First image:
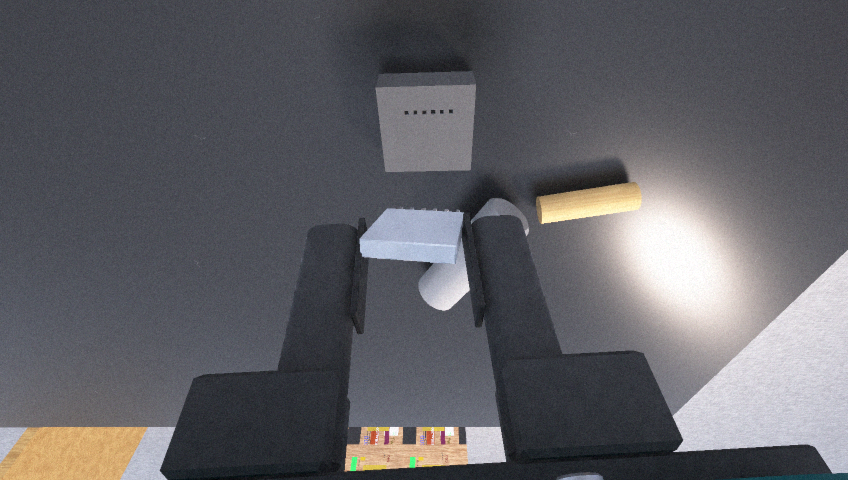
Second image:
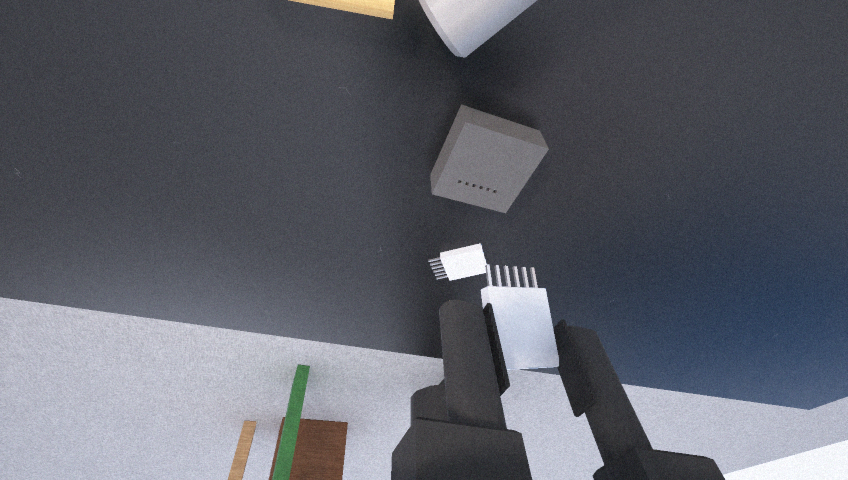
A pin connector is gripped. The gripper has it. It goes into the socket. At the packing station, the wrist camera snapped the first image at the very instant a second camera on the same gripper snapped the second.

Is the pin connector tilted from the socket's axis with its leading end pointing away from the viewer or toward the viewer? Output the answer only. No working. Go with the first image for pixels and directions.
Away

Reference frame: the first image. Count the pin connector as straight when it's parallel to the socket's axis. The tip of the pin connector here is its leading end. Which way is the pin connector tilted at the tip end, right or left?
Right

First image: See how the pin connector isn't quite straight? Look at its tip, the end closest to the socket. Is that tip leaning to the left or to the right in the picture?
Right

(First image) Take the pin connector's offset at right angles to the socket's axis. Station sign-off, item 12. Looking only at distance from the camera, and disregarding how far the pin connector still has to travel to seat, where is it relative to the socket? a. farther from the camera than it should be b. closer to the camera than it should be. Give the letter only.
a

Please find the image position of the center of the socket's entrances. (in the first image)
[428, 112]

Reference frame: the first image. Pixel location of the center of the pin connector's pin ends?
[429, 209]

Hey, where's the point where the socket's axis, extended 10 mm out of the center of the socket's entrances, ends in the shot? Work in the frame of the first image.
[428, 123]

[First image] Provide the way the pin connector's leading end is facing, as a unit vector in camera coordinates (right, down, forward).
[0.17, -0.36, 0.92]

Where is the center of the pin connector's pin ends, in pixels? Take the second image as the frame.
[510, 266]

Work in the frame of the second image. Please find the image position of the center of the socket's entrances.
[477, 186]

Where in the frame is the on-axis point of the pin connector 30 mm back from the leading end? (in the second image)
[524, 360]

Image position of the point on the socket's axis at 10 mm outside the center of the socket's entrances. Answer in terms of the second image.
[480, 201]

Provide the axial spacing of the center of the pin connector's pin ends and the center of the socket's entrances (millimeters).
52.9 mm

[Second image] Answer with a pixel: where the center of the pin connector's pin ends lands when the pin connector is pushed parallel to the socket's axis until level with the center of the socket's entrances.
[485, 173]

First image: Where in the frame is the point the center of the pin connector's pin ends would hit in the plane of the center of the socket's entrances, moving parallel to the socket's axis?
[428, 130]
